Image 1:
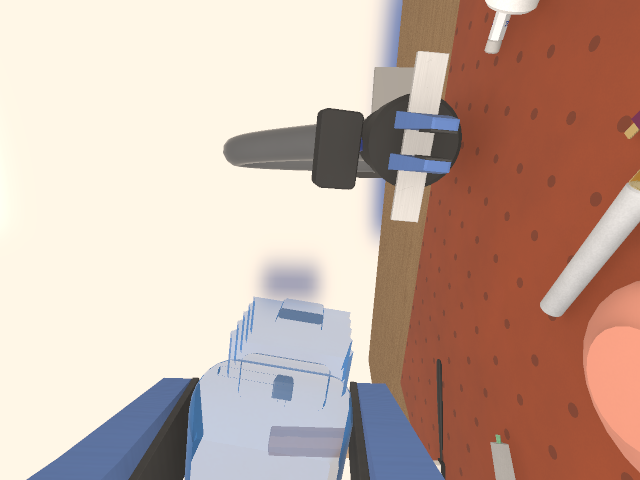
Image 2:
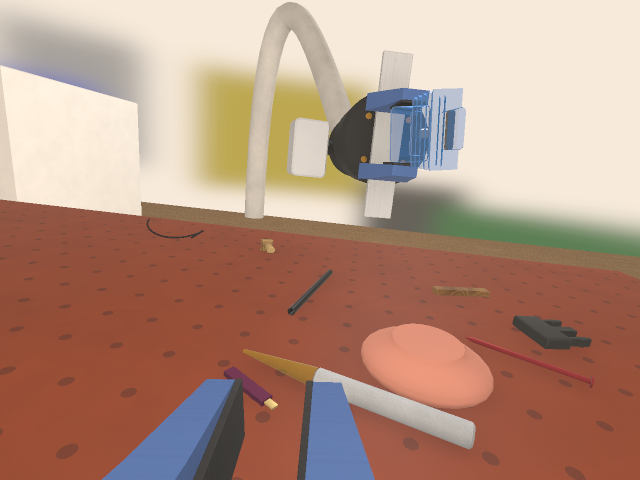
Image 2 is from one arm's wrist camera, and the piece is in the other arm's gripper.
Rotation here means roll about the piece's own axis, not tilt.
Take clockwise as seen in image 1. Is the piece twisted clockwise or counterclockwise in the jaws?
clockwise
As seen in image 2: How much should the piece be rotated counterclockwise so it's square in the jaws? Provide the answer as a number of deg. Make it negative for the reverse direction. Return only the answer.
-8
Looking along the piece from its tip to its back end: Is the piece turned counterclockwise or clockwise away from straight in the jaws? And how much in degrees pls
8 degrees counterclockwise
